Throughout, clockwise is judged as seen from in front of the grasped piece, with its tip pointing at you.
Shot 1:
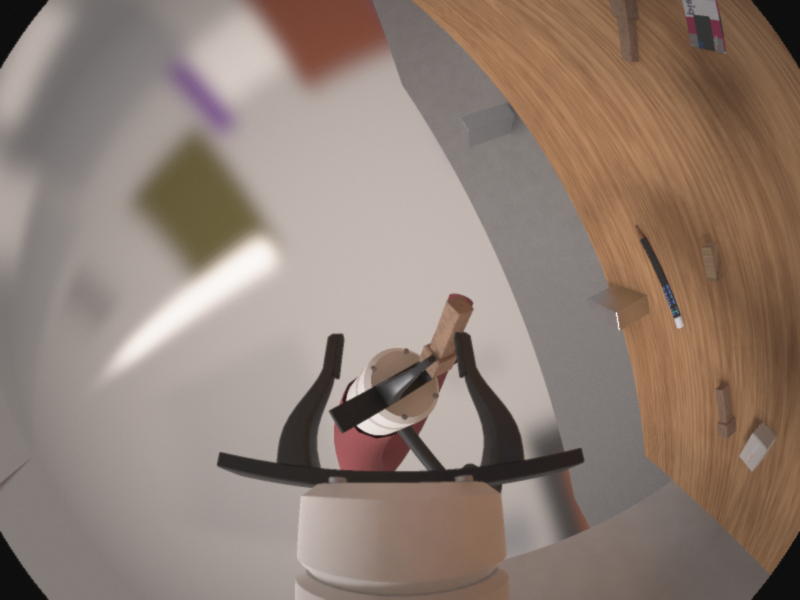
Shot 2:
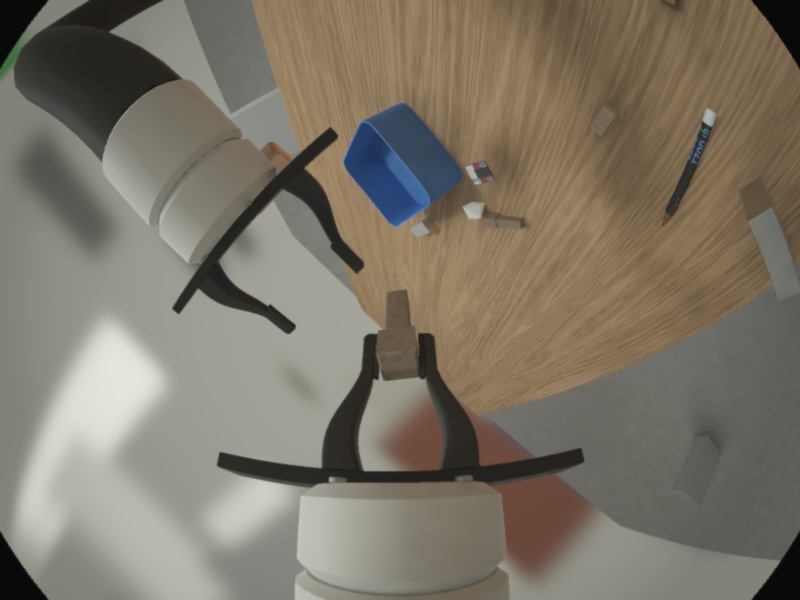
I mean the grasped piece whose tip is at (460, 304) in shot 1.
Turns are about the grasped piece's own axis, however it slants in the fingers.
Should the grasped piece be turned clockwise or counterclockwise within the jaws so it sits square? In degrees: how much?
counterclockwise, 8°
